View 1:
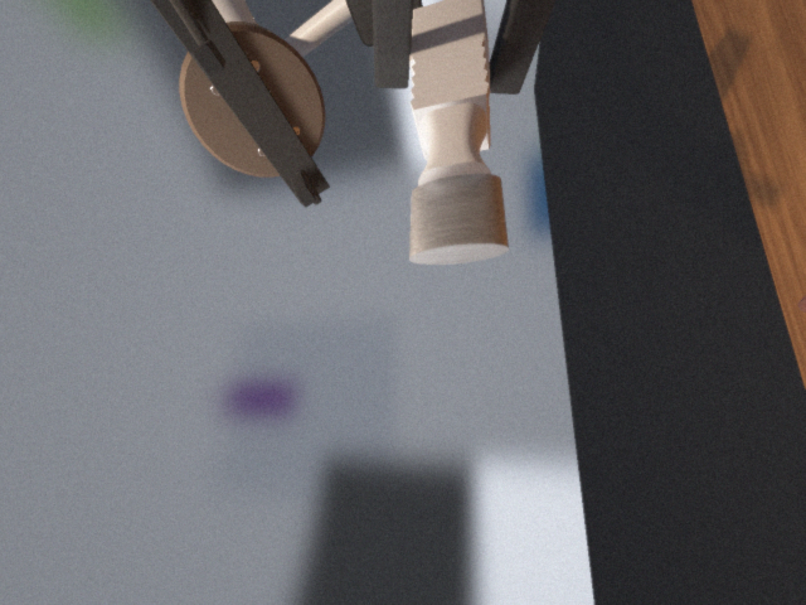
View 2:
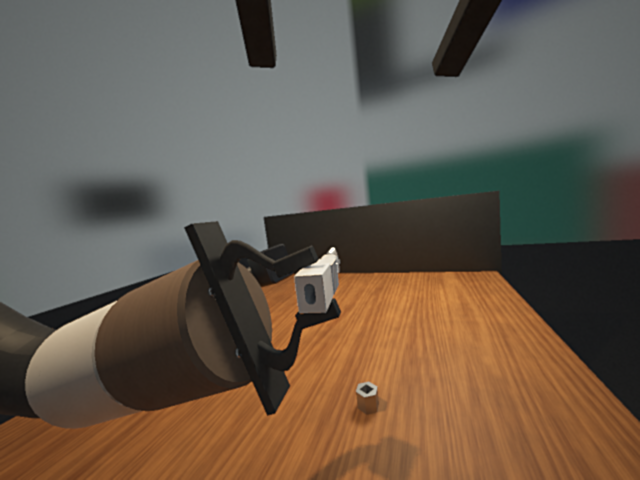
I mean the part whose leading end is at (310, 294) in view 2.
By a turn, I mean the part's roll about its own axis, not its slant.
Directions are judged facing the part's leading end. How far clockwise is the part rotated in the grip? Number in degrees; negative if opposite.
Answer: 18
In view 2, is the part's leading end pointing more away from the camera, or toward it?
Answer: Toward
